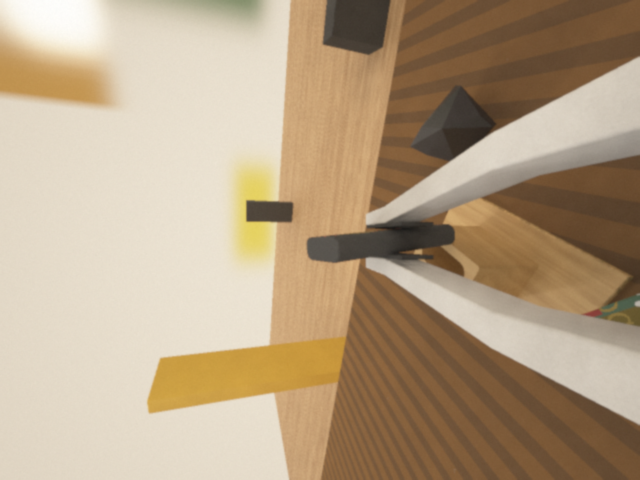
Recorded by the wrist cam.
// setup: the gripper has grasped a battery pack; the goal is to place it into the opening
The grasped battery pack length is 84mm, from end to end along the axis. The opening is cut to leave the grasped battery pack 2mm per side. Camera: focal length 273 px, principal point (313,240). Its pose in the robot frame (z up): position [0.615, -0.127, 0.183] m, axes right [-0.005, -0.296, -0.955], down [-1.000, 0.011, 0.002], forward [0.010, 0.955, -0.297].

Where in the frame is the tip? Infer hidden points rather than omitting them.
(431,234)
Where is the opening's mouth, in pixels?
(441,261)
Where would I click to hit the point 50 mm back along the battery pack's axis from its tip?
(371,242)
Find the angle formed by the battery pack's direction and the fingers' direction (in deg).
80.4°
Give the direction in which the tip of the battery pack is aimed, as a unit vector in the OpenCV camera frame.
[0.89, -0.10, 0.45]
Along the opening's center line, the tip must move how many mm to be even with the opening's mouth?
4.5 mm
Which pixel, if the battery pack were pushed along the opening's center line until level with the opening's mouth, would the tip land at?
(436,234)
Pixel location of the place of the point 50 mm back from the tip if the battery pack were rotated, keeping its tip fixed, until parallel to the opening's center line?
(363,234)
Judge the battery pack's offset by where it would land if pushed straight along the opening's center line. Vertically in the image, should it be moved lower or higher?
Lower
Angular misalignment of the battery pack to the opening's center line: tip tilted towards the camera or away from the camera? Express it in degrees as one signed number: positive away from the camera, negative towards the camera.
9.3
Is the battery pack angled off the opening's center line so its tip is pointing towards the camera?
no
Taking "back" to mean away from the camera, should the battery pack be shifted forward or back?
forward
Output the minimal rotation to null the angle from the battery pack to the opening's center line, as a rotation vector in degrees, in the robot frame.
[-9, 6, 0]
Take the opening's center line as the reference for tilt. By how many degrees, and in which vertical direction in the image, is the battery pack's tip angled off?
6.0° up
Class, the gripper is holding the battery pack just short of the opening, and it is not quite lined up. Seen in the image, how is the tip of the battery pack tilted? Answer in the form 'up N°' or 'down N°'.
up 6.0°
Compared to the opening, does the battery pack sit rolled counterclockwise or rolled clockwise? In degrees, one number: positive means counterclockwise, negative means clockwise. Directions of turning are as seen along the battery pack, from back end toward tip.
31.5
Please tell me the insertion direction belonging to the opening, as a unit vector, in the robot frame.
[0.00, 0.00, -1.00]
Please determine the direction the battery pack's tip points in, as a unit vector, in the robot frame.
[0.10, 0.16, -0.98]
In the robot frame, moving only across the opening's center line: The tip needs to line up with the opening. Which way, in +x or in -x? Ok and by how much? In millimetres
-x, 17.5 mm
